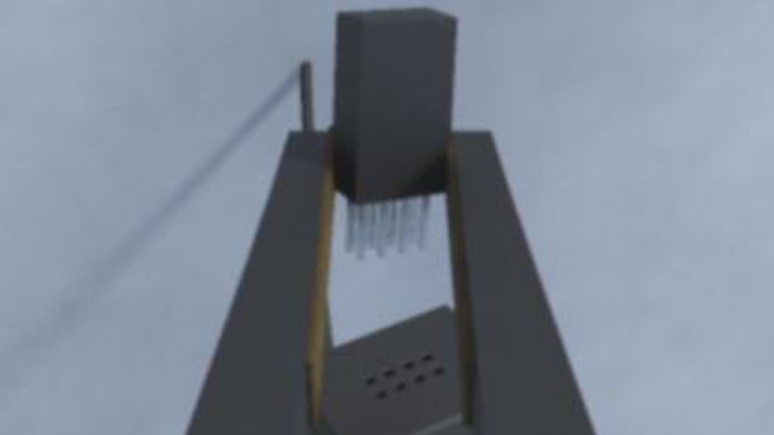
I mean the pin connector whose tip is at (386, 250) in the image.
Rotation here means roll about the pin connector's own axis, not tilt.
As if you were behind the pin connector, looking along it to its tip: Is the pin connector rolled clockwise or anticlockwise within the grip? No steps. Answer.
Anticlockwise
